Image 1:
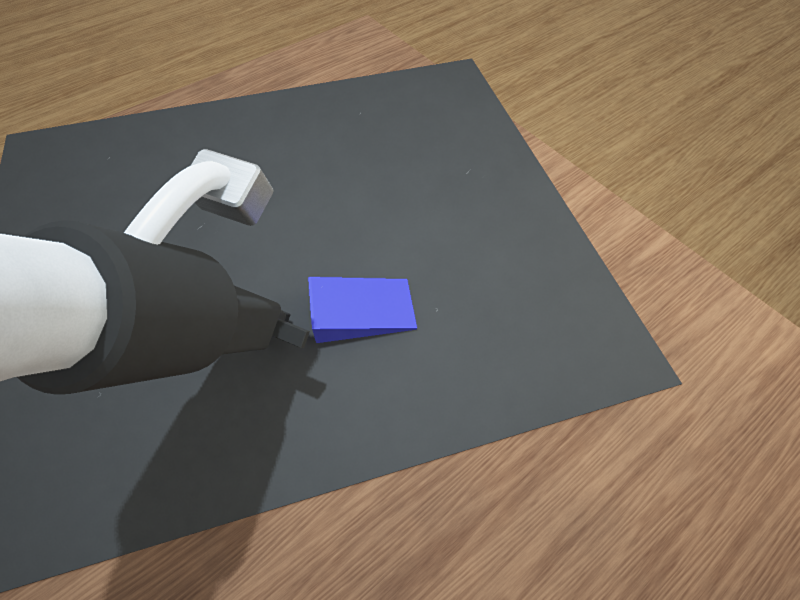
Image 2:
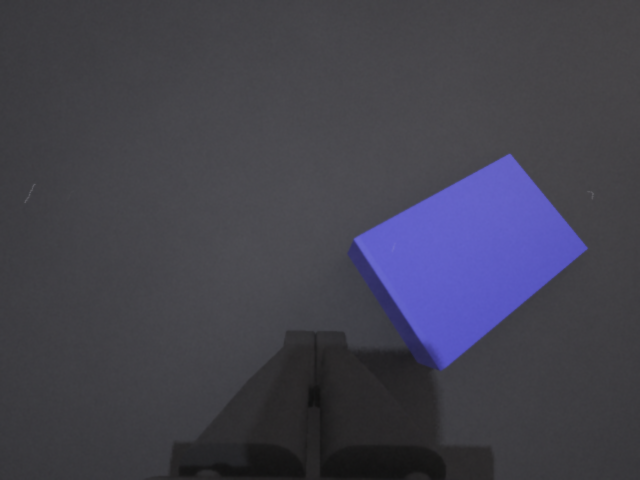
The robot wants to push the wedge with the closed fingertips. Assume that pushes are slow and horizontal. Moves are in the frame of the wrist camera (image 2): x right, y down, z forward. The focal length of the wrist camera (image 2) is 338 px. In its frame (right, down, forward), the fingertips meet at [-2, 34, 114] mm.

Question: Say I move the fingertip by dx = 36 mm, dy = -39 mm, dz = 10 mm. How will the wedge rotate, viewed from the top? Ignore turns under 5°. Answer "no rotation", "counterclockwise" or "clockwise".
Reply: clockwise

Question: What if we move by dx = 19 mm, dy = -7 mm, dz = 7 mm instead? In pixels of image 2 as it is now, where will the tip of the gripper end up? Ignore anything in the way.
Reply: [367, 315]
